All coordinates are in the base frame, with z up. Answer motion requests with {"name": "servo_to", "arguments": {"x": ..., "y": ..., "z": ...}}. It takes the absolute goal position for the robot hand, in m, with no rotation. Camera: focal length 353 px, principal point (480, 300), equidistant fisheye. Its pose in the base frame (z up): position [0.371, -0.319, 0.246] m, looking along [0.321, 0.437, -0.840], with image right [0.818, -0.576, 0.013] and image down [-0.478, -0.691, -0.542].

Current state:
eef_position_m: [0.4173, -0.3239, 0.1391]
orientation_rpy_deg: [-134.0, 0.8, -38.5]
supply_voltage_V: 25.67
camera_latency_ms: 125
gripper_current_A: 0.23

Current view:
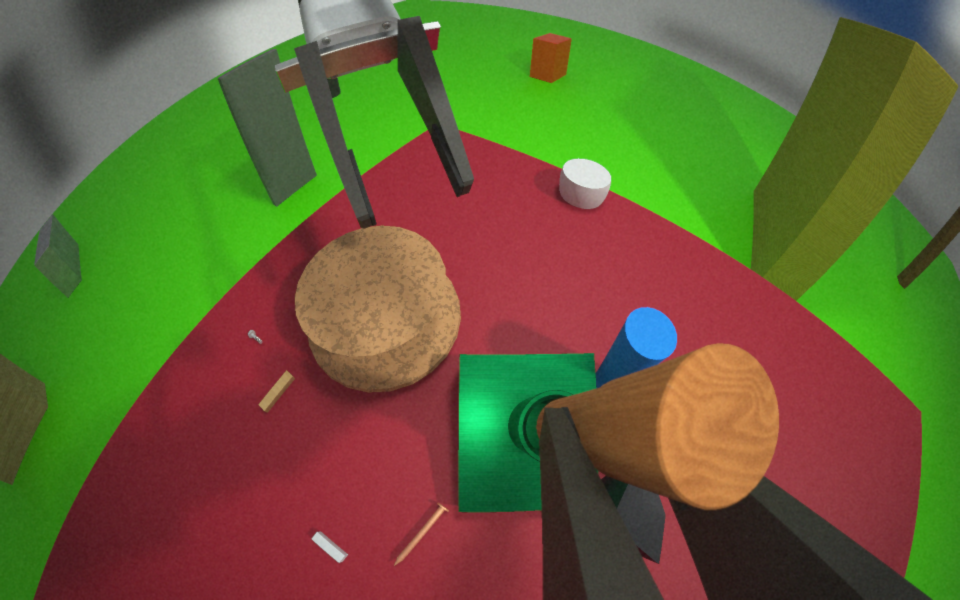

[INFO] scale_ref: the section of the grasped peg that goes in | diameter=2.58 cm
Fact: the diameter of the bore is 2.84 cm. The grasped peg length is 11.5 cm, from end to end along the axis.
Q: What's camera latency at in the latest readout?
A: 125 ms
